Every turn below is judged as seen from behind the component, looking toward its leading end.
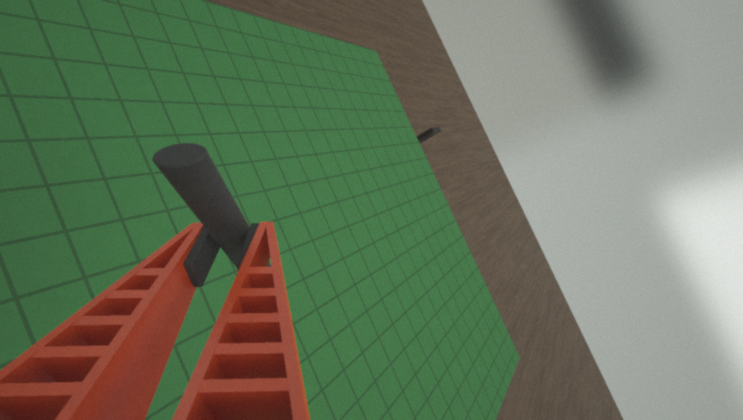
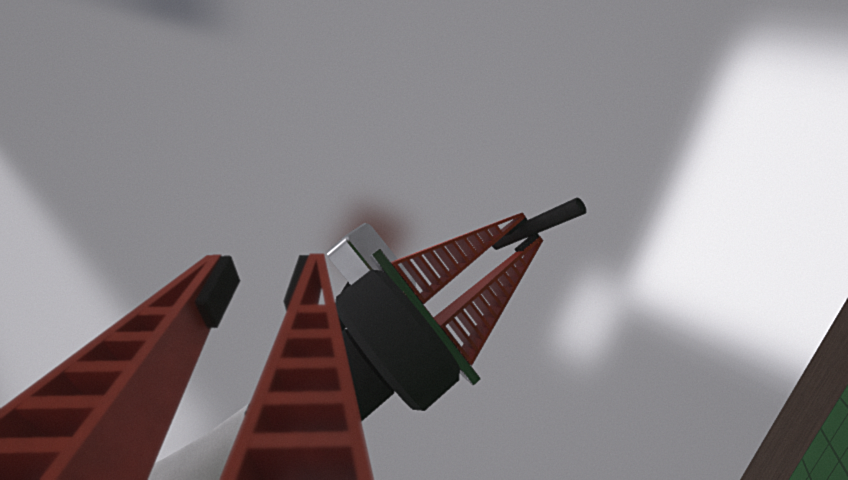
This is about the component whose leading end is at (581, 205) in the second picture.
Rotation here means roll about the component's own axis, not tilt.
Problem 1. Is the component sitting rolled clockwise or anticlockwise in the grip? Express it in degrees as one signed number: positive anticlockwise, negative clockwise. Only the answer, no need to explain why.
8
